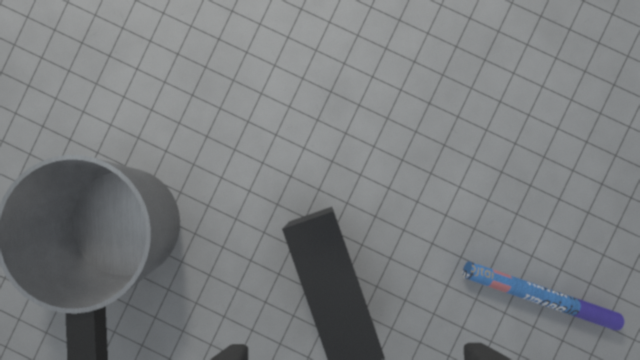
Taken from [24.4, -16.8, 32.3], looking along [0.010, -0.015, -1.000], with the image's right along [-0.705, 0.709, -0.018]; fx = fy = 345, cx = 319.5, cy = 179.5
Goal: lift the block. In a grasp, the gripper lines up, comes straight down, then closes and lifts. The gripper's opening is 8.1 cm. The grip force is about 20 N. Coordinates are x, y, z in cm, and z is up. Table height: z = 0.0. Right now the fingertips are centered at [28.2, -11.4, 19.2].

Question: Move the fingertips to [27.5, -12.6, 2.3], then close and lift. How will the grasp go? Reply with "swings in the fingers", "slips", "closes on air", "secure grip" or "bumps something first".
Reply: secure grip
